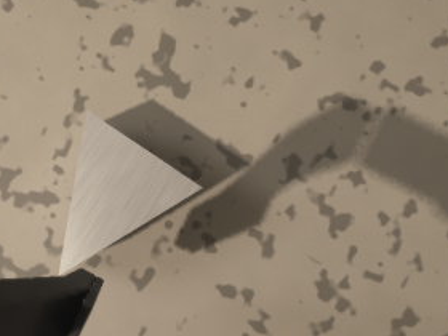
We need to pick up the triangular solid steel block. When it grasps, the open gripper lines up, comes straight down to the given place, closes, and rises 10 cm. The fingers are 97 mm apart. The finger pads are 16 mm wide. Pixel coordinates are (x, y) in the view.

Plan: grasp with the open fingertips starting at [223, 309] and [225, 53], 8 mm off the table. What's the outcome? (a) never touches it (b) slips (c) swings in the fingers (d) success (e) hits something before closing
a
